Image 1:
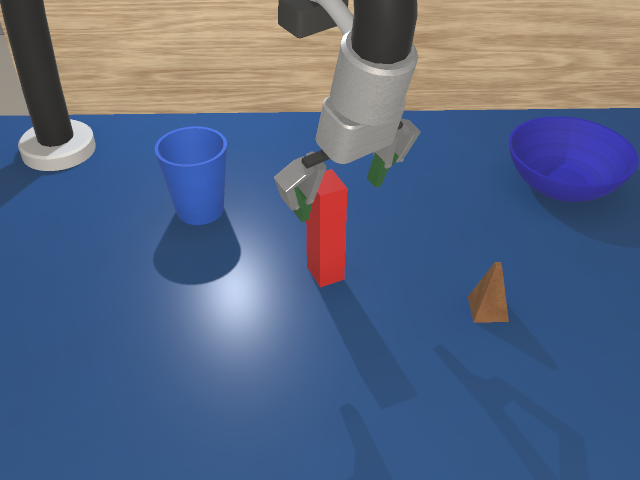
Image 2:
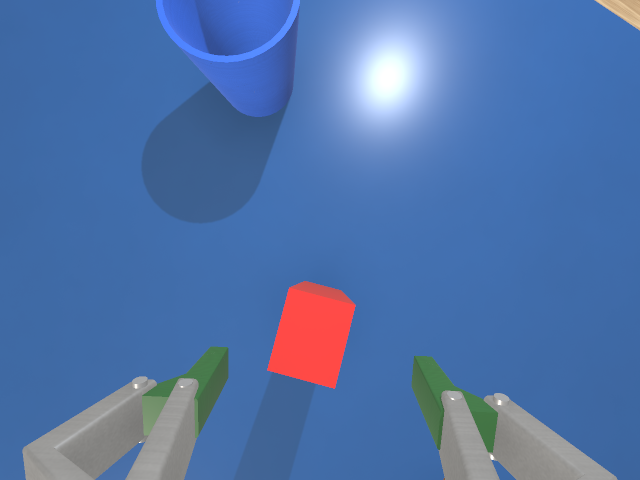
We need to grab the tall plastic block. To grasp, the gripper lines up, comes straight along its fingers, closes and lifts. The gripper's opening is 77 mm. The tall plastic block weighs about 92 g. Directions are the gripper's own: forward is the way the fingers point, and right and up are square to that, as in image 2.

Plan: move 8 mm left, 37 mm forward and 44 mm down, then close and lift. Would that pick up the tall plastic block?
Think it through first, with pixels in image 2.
Open fingertips: (234, 401) and (375, 408)
Their height above the table: 57 mm
Way in: clear.
Between the pads: nothing. They close 22 mm to the side of it.
Answer: No.

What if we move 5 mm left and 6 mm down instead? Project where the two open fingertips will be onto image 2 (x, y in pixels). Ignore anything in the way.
(217, 376) and (400, 384)

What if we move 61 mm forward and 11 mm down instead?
(257, 326) and (386, 332)
